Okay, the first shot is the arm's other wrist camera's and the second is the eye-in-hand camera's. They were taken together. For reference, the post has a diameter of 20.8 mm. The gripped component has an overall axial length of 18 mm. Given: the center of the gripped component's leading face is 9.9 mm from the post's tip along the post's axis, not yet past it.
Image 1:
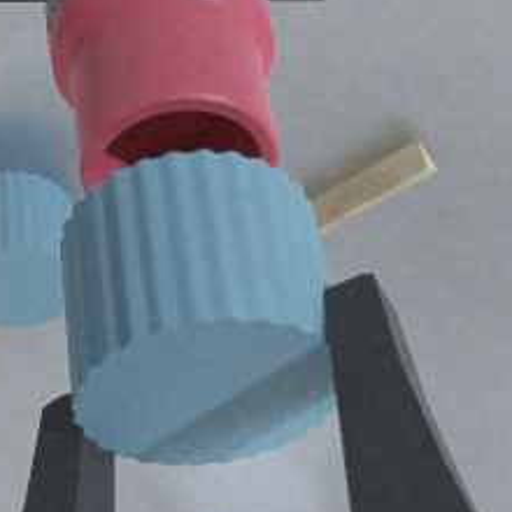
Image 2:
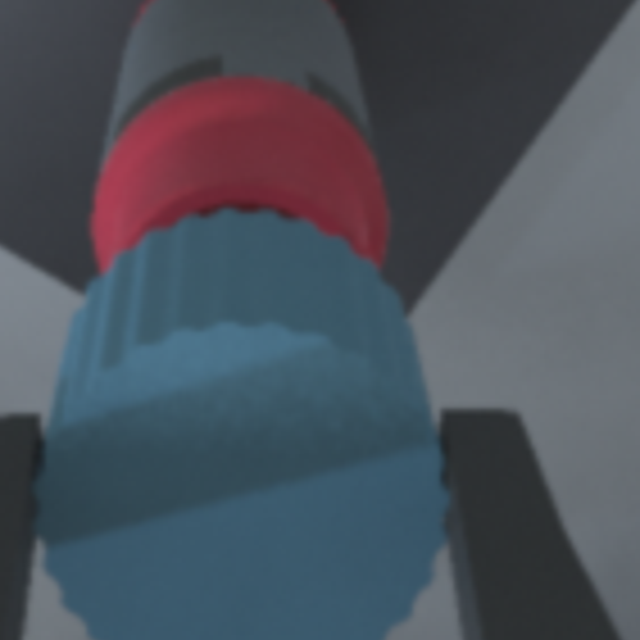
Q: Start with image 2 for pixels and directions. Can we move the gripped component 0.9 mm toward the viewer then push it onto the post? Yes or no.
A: Yes. It's already straight, so go ahead.
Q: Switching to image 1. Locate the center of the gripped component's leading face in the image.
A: (188, 240)
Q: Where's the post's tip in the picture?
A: (180, 171)
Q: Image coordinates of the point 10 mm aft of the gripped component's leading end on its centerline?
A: (201, 323)
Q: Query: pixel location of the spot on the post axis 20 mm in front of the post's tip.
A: (204, 329)
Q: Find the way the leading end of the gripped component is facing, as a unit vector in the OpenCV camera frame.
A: [-0.13, -0.86, 0.50]
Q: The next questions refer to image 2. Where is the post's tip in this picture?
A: (241, 307)
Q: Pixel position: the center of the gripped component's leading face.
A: (240, 376)
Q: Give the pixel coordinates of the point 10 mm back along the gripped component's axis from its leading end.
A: (241, 446)
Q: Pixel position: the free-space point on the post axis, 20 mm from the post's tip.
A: (242, 435)
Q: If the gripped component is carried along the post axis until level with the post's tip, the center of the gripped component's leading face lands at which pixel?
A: (239, 318)
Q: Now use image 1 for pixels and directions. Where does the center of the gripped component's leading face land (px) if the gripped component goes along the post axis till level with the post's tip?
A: (177, 165)
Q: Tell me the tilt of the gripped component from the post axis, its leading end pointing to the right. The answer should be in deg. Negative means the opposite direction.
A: 0
